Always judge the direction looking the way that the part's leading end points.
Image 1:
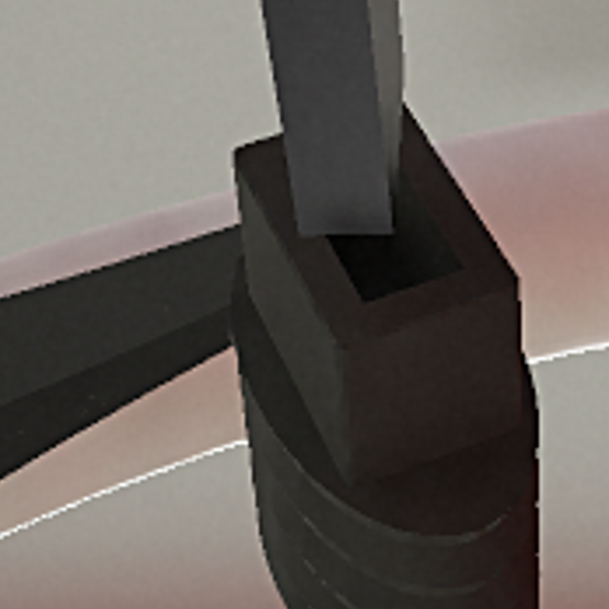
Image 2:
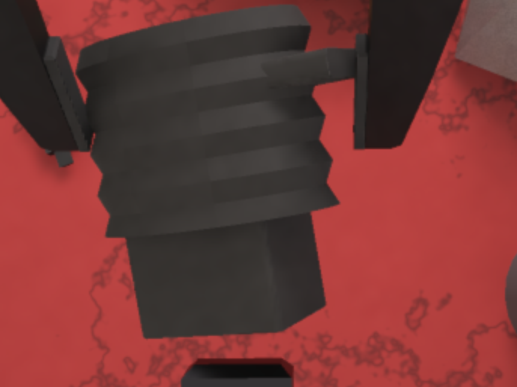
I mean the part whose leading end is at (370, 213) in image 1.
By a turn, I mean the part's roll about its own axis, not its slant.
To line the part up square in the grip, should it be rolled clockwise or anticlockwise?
Anticlockwise
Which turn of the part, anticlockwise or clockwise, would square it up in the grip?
Anticlockwise
